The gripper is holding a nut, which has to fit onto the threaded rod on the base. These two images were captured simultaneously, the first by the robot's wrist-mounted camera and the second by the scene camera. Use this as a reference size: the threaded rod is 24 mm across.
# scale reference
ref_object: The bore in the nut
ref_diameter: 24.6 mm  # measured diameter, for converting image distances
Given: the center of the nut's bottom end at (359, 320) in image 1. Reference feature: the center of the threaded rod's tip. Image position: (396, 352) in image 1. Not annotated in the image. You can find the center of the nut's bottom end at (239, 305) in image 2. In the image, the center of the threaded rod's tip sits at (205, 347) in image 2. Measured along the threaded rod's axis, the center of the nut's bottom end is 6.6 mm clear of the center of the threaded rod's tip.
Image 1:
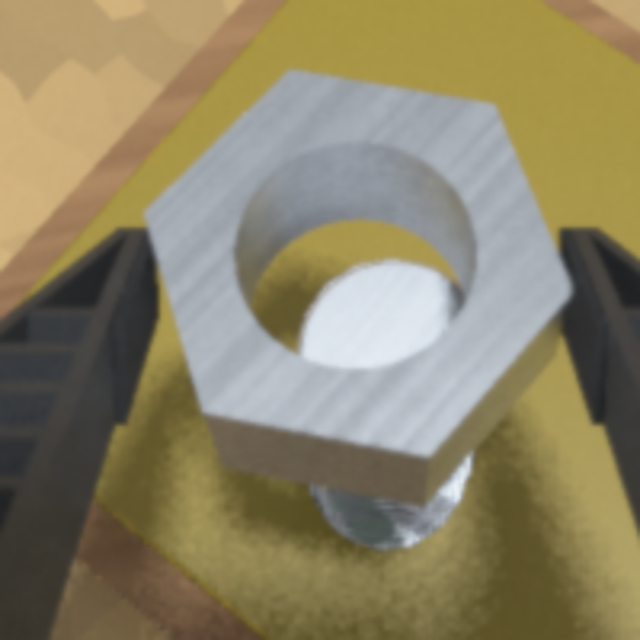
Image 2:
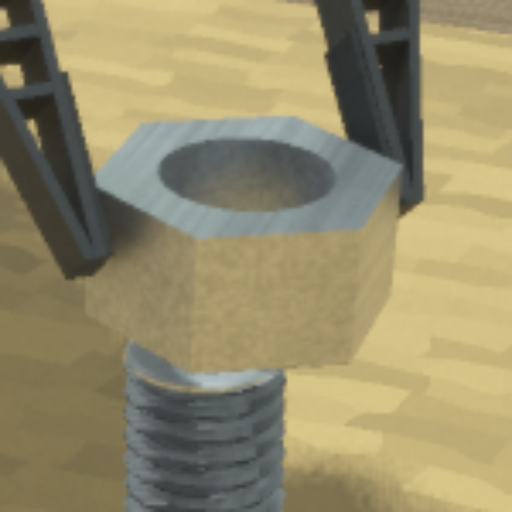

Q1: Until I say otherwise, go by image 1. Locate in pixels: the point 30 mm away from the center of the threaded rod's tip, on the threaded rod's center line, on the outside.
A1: (404, 267)
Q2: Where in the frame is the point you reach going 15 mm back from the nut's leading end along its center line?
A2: (356, 270)
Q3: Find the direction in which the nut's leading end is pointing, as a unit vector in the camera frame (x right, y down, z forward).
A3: [0.02, 0.47, 0.88]
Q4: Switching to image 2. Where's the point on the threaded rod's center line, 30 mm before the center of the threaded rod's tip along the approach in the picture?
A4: (206, 151)
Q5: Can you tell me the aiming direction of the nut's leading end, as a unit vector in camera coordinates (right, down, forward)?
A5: [-0.02, 0.85, 0.52]
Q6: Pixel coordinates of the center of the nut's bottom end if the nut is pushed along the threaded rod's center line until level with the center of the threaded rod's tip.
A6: (238, 347)
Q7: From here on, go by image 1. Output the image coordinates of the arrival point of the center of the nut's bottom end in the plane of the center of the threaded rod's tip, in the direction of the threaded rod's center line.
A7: (358, 337)
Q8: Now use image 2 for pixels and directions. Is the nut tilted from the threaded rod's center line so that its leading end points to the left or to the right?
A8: Left
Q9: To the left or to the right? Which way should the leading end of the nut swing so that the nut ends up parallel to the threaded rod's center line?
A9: Right
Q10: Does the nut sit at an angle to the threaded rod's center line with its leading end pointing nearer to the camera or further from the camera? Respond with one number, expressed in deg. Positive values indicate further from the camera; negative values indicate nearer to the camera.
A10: 2
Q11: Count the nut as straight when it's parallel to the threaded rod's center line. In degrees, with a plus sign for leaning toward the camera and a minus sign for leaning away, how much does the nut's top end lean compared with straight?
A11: +2°
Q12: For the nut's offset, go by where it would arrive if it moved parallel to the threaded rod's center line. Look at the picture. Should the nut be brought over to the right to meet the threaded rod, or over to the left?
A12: left
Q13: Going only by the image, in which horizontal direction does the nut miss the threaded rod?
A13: Rightward
